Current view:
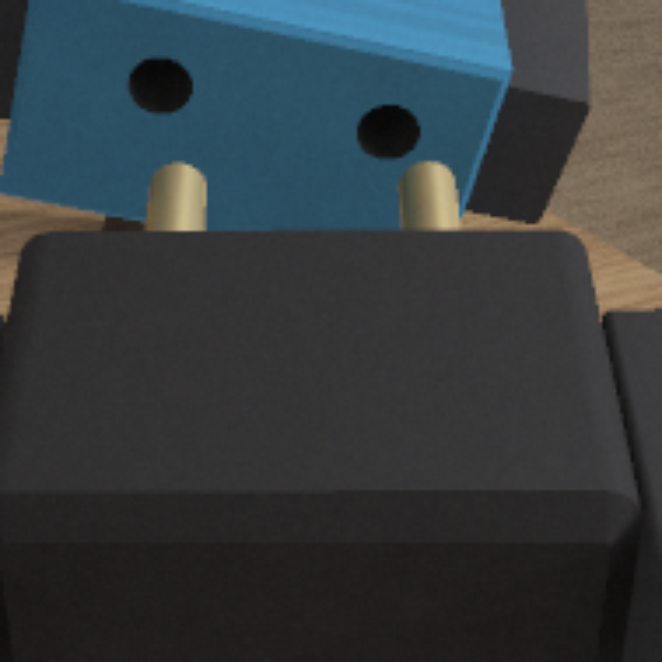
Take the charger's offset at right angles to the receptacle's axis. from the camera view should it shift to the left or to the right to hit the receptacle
to the left

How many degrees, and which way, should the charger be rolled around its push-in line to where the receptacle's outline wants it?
13° clockwise.

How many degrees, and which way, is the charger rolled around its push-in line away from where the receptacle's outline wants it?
13° counterclockwise.

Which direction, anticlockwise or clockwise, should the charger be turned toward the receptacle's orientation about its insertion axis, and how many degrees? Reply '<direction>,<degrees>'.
clockwise,13
